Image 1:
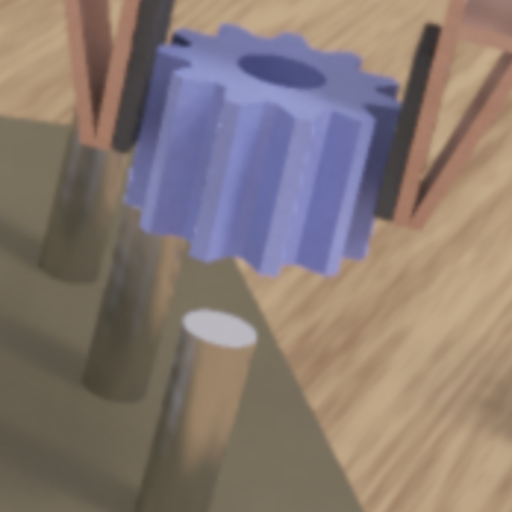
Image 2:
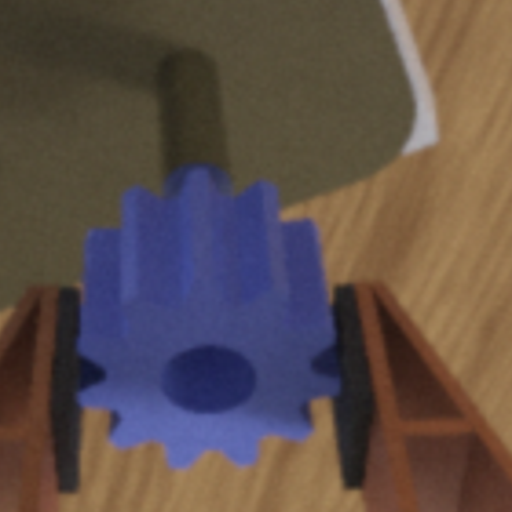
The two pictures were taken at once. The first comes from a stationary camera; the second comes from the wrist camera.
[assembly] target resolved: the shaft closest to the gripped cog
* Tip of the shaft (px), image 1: (220,328)
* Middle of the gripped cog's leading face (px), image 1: (246,222)
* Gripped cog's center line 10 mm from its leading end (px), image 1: (265,139)
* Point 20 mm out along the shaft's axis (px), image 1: (262,169)
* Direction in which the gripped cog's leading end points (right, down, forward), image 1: [-0.19, 0.89, 0.40]
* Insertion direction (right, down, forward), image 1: [-0.22, 0.89, 0.41]
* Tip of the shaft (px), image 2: (197,192)
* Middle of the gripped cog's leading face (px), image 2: (203,269)
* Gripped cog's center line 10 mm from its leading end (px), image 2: (206,328)
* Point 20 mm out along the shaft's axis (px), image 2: (207,300)
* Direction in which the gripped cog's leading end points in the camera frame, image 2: [-0.02, -0.69, 0.73]
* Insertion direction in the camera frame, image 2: [-0.05, -0.69, 0.73]
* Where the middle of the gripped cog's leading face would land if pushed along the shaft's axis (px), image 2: (196,197)
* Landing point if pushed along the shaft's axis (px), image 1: (217,330)
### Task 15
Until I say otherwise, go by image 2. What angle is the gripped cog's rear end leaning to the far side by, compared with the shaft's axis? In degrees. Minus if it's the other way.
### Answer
0
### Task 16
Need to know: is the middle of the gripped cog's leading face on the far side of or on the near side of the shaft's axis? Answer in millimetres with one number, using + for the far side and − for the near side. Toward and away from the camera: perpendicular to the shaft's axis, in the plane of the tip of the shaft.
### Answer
+0.7
